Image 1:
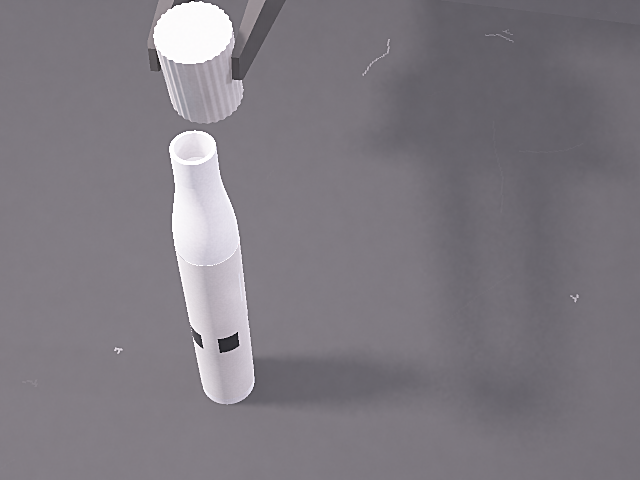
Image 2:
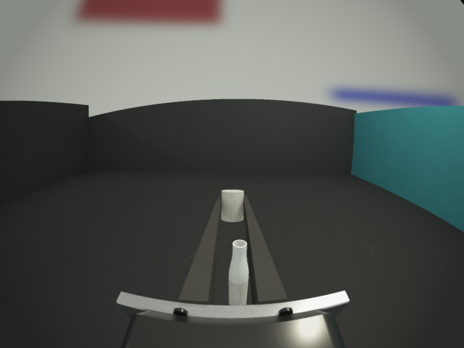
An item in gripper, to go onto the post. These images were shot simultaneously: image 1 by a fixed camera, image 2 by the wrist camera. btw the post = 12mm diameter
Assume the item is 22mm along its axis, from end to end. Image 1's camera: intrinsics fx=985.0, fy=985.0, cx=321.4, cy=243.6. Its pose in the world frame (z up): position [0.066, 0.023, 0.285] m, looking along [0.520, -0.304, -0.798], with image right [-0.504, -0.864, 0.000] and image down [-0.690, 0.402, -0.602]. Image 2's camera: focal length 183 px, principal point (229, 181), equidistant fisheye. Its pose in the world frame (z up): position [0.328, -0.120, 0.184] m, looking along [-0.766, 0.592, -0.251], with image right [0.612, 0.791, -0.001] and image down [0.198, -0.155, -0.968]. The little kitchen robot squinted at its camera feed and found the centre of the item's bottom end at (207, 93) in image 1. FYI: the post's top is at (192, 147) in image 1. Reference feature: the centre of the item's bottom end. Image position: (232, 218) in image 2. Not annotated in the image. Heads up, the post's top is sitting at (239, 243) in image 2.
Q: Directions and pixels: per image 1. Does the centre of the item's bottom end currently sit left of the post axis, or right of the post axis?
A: right
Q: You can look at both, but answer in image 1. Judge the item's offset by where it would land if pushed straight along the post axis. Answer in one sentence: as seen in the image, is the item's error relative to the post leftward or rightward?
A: Its error is rightward.
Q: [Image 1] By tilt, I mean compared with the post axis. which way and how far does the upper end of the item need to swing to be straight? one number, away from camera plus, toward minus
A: +9°
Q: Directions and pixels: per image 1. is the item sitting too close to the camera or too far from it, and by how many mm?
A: too close to the camera, 4.0 mm
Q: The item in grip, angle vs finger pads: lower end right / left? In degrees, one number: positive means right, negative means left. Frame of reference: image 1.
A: 1
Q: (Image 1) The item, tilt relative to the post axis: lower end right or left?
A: right
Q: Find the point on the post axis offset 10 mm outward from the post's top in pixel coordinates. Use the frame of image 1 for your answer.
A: (188, 119)
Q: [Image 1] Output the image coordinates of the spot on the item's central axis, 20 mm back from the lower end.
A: (194, 39)
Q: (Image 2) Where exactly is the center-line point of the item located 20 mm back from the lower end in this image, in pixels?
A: (232, 193)
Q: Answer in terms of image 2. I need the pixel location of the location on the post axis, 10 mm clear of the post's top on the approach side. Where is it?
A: (240, 233)
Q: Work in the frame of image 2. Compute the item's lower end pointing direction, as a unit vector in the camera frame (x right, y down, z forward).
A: [-0.01, 1.00, 0.08]
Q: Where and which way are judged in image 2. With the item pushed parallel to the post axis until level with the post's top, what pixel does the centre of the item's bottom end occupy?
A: (232, 242)
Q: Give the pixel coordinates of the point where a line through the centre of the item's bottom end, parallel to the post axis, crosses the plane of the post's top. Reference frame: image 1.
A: (215, 155)
